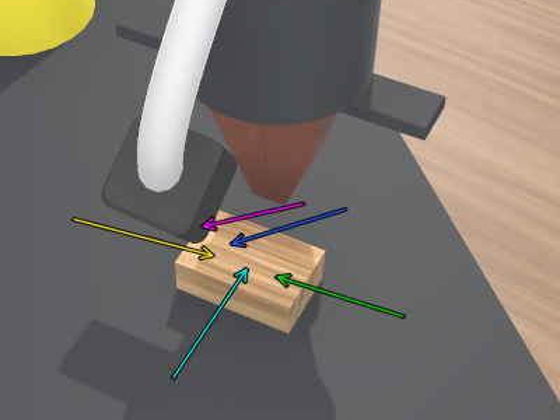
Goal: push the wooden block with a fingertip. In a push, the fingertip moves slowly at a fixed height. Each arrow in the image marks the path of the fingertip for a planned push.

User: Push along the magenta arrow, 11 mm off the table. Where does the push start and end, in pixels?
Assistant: From [303, 203] to [203, 226]

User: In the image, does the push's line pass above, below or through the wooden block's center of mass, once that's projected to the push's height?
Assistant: Above it

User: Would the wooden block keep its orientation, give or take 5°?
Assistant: No.
